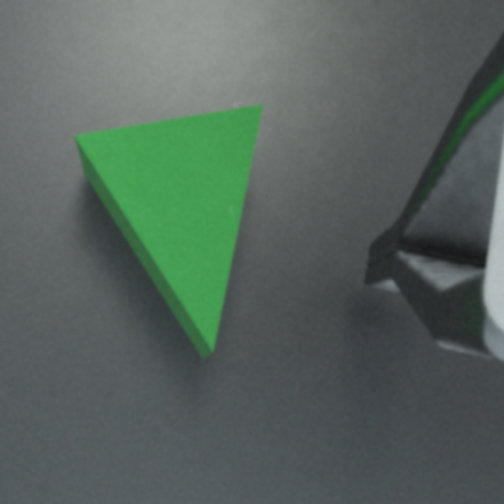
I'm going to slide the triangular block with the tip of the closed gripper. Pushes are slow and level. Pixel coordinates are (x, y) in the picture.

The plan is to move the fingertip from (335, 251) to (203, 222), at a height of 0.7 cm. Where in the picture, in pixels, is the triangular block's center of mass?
(180, 209)

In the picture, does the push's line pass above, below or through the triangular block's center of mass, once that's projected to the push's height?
Through it

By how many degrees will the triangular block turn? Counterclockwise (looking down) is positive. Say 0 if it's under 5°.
0
